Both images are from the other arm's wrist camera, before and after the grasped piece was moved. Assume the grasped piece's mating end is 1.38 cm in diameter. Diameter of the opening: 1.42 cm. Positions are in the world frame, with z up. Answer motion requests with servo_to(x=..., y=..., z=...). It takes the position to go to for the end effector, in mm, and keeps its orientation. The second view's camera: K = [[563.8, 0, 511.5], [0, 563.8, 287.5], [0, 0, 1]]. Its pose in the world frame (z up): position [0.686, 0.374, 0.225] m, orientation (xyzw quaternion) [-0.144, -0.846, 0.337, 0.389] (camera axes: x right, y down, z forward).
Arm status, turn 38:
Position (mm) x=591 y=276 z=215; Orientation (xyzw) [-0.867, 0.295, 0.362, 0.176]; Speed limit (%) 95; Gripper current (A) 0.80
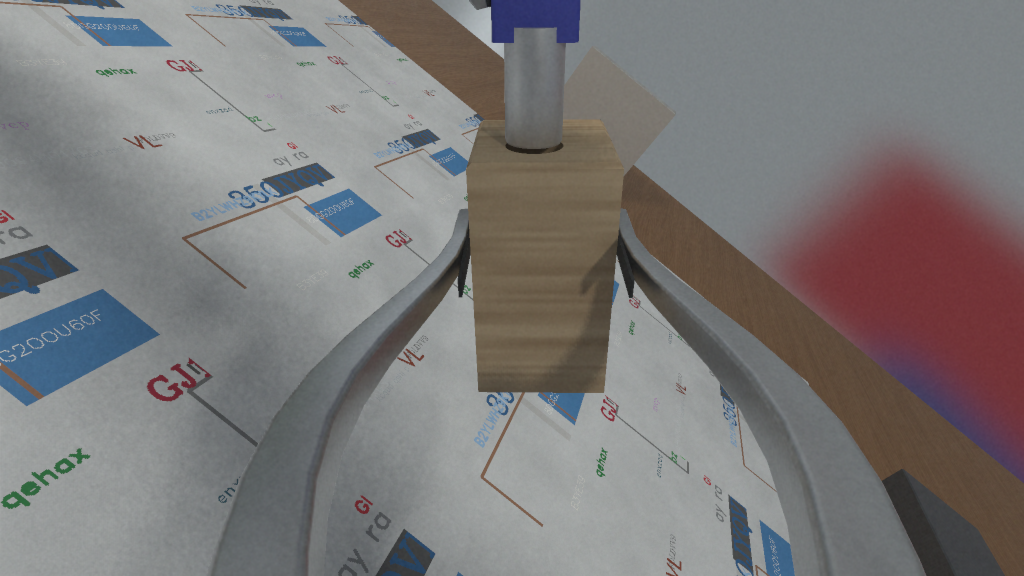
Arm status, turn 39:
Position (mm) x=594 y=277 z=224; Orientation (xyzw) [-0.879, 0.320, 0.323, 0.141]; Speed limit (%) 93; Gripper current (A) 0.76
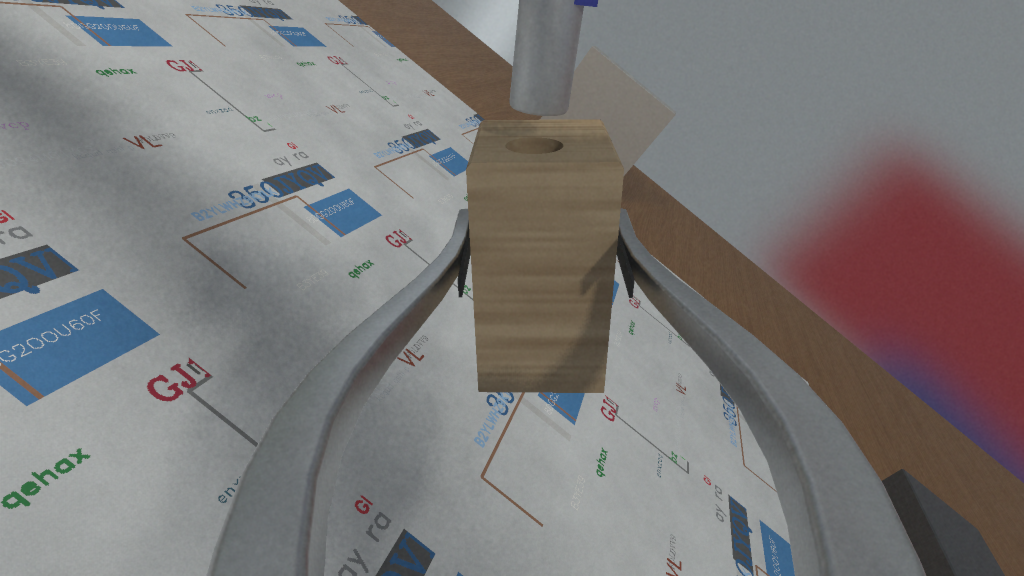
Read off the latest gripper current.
0.76 A
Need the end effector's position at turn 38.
x=591 y=276 z=215
